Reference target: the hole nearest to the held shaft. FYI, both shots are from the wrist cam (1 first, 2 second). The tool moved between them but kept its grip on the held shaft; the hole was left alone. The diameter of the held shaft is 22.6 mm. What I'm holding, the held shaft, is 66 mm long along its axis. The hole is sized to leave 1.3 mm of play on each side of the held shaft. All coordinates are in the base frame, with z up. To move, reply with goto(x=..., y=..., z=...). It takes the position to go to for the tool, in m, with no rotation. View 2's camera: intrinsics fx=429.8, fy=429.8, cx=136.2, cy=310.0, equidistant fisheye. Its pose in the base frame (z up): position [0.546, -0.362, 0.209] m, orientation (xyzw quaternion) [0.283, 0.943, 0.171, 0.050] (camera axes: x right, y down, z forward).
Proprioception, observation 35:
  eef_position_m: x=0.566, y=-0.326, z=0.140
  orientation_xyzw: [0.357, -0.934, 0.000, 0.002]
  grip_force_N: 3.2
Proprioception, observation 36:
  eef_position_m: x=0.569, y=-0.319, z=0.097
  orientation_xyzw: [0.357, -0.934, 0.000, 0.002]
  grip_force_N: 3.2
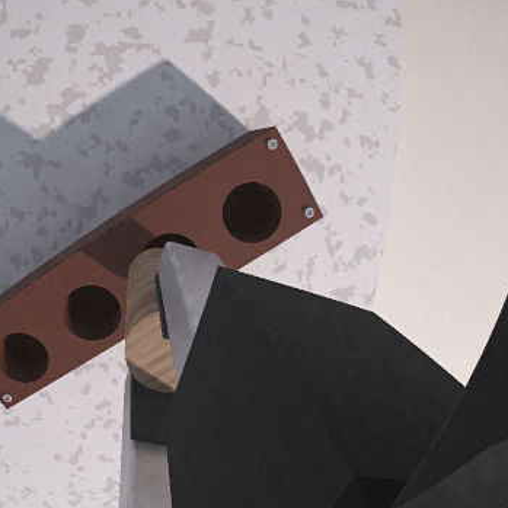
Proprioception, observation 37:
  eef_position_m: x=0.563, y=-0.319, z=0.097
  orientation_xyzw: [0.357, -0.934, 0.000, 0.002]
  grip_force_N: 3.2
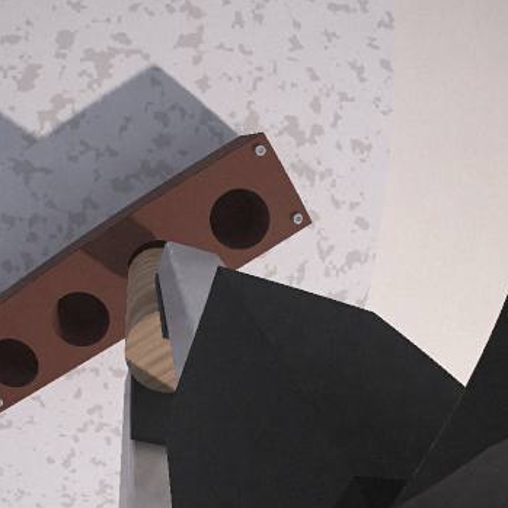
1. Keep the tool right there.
goto(x=0.563, y=-0.319, z=0.097)
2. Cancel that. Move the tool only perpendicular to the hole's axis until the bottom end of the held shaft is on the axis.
goto(x=0.562, y=-0.318, z=0.097)
